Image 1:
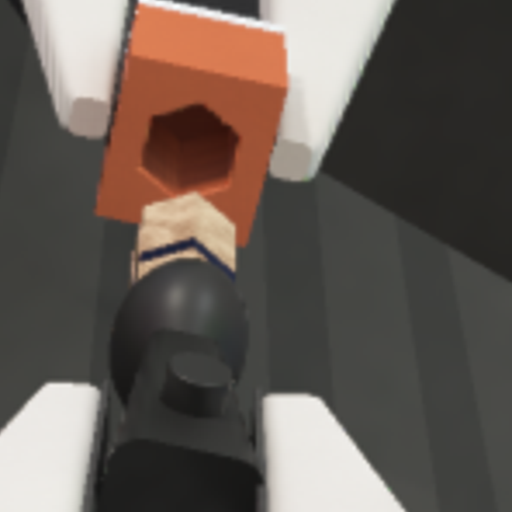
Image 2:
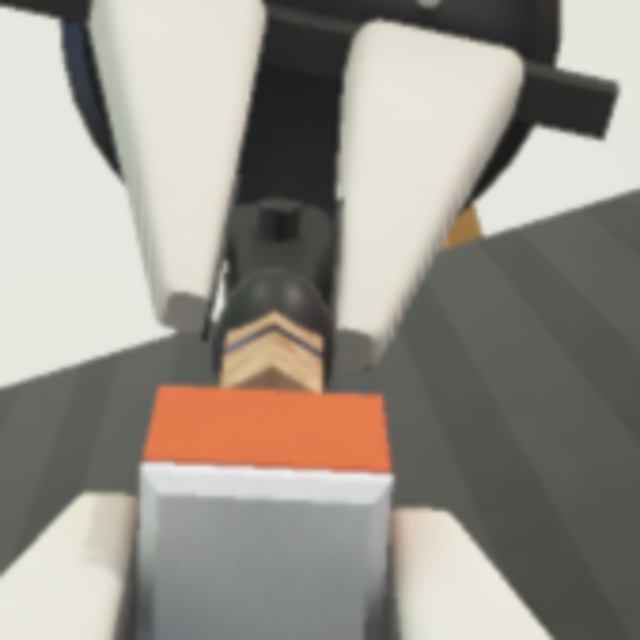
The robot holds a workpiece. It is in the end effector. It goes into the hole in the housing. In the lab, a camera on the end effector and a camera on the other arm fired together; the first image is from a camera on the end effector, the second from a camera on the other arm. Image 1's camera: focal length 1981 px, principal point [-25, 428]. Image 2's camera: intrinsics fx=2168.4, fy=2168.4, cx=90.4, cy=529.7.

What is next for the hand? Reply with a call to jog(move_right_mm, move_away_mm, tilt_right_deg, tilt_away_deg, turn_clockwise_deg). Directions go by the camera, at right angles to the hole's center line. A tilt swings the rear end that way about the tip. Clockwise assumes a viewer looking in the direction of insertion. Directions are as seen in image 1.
jog(0.1, 0.1, 0, 0, 0)
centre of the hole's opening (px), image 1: [189, 152]
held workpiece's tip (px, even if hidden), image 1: [183, 238]
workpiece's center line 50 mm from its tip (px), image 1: [171, 476]
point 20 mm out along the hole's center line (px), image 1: [186, 220]
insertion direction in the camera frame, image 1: [0.11, -0.49, 0.87]
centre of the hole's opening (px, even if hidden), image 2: [264, 504]
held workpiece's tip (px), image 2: [270, 419]
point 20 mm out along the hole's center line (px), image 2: [267, 435]
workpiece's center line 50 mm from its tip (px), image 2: [275, 296]
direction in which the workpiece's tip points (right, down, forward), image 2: [-0.09, 0.34, -0.94]
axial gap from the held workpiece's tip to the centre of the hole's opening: 25 mm
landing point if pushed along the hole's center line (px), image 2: [265, 504]
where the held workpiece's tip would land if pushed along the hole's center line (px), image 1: [188, 151]
